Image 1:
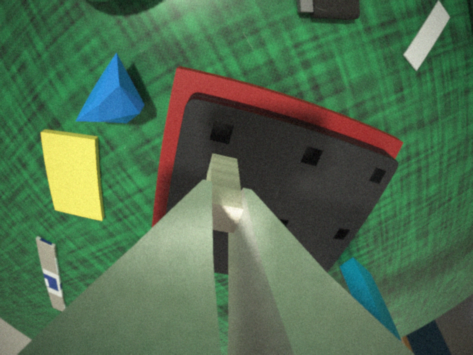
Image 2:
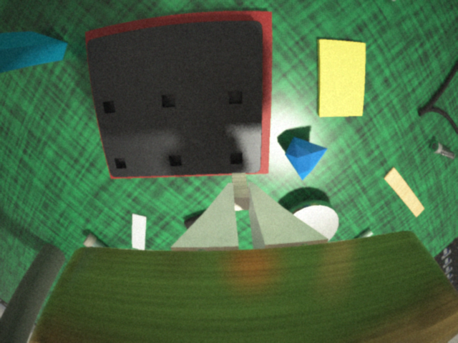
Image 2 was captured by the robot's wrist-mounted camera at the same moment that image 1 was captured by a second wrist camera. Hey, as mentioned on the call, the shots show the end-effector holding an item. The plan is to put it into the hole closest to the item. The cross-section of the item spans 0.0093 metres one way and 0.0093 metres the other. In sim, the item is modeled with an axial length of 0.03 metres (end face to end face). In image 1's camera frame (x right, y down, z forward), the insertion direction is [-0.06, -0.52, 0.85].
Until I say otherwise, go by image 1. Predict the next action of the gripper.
It's lined up and straight, so slide it straight in.
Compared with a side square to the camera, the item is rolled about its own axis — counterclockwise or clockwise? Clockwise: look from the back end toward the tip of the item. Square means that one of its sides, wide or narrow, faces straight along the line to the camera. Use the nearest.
clockwise
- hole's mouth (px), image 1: (221, 133)
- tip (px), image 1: (221, 166)
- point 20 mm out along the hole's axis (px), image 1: (221, 150)
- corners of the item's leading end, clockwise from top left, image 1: (212, 153), (237, 158), (230, 179), (207, 174)
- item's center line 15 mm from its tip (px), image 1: (222, 189)
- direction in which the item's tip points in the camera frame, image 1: [-0.06, -0.52, 0.85]
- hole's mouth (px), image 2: (236, 158)
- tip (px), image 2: (238, 179)
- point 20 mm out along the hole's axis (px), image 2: (237, 170)
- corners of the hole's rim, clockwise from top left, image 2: (230, 153), (242, 153), (242, 164), (230, 164)
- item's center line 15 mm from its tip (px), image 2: (239, 190)
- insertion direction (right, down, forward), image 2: [-0.02, -0.47, 0.88]
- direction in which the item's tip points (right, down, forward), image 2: [-0.02, -0.47, 0.88]
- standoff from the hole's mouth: 33.7 mm
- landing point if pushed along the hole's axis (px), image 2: (236, 158)
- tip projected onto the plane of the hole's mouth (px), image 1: (221, 133)
